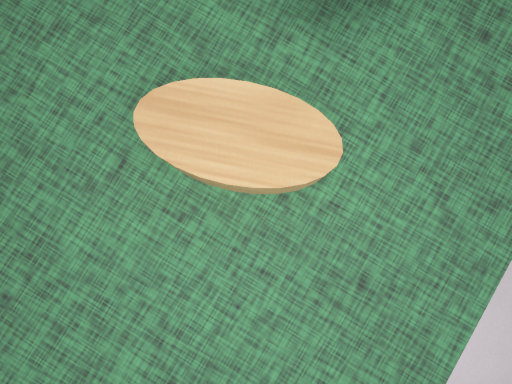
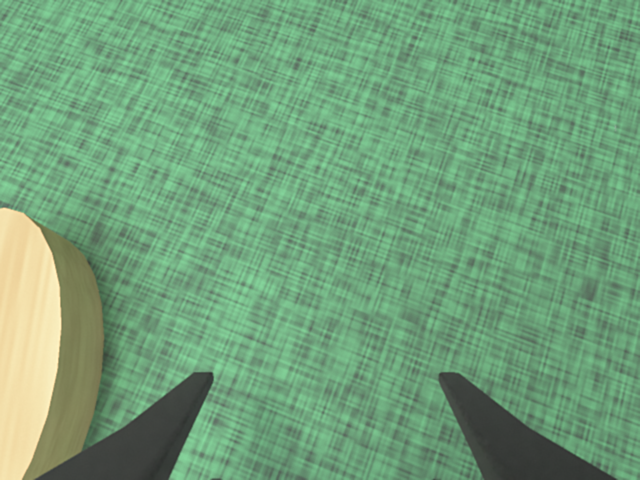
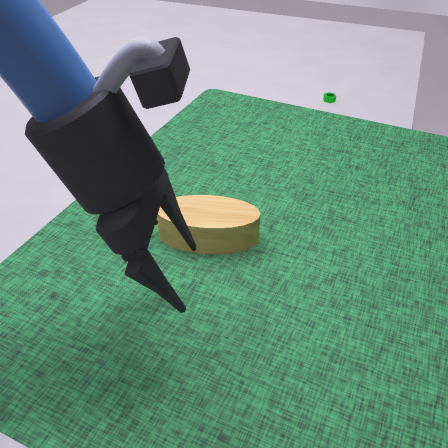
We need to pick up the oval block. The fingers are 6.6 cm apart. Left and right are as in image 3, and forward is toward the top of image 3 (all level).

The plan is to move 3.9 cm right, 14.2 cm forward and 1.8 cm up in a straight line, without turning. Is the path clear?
Yes.
